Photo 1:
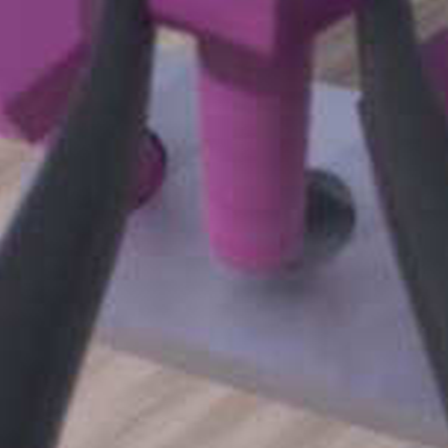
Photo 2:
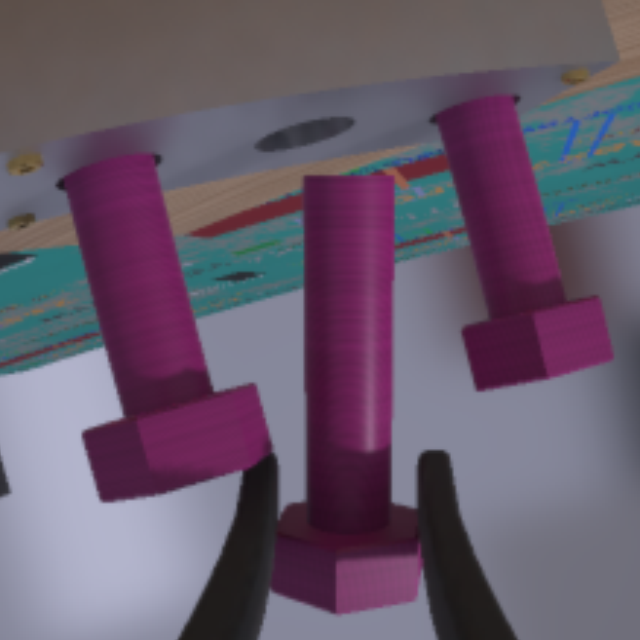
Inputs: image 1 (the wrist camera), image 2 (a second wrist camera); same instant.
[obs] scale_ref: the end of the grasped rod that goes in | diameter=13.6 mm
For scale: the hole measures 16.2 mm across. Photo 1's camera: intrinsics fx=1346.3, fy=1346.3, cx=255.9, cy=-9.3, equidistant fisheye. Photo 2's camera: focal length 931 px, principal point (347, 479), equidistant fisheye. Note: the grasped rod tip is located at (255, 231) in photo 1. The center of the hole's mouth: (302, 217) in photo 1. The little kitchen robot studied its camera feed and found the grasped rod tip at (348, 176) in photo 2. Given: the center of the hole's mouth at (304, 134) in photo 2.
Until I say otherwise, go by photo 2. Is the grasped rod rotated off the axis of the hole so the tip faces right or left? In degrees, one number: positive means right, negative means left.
+15
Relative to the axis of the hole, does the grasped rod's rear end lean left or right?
left
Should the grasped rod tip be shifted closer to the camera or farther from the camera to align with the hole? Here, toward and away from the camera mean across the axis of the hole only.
farther
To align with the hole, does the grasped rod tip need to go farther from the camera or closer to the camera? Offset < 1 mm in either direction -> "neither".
farther
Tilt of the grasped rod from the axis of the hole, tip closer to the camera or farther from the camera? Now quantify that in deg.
closer, 9°
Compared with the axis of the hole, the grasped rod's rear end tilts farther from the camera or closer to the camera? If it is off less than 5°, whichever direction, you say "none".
farther
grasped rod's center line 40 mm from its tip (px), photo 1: (255, 51)
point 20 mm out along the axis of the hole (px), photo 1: (268, 161)
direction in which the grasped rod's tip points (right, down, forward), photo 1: [0.00, 0.66, 0.75]
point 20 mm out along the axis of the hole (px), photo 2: (337, 256)
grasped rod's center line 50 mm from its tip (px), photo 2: (348, 494)
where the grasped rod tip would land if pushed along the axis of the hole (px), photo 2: (333, 119)
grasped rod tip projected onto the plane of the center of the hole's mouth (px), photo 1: (271, 254)
